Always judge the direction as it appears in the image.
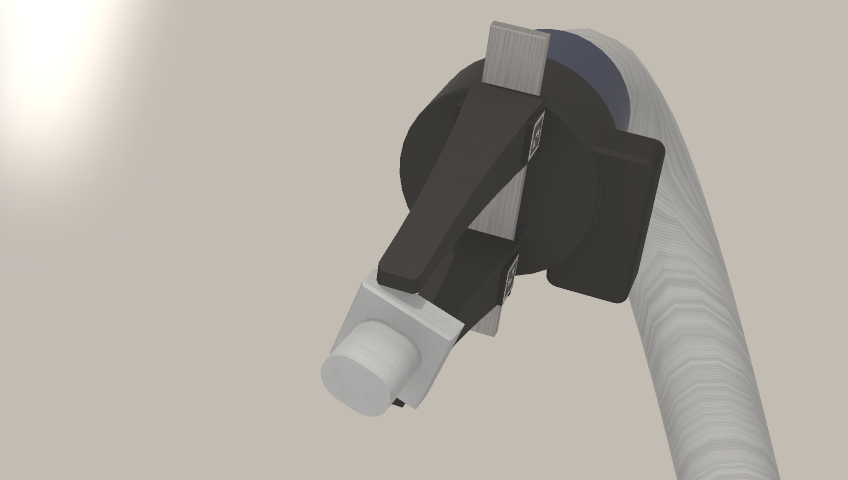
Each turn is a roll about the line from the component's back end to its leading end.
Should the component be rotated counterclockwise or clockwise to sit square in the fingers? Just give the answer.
Counterclockwise
